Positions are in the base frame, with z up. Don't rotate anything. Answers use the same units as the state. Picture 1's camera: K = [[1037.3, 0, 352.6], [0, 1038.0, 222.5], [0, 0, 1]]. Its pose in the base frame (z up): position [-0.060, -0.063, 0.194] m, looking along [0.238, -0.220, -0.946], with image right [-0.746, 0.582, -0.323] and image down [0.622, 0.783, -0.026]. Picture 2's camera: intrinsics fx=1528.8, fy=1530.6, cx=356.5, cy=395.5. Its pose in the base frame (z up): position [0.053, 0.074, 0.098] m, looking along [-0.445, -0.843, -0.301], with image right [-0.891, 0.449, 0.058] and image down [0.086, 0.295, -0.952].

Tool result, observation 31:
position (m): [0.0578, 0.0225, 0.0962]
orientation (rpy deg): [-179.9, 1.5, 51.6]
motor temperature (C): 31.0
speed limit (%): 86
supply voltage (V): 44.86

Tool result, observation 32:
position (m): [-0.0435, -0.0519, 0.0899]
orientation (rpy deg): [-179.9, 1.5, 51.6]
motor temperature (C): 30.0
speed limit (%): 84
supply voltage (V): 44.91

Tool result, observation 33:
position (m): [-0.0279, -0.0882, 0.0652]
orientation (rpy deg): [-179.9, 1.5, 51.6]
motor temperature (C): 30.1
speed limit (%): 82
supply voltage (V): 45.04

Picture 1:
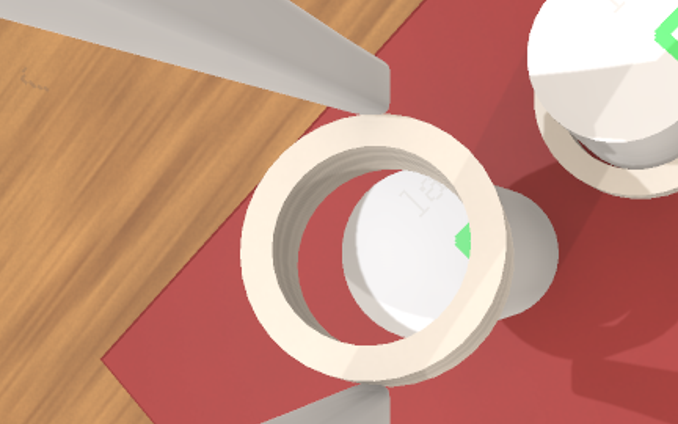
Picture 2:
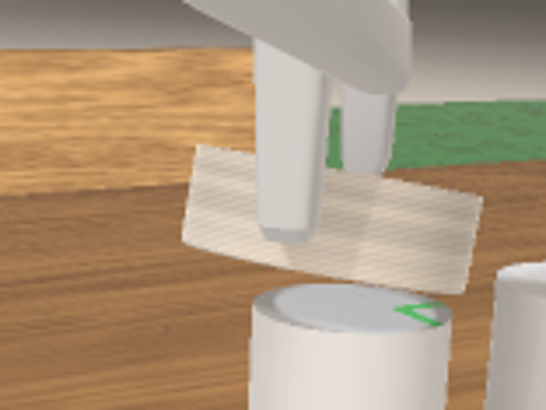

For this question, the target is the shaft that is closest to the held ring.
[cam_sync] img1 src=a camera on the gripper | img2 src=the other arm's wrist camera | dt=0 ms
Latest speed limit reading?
82%
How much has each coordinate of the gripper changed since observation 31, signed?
[-0.0857, -0.1107, -0.0310]
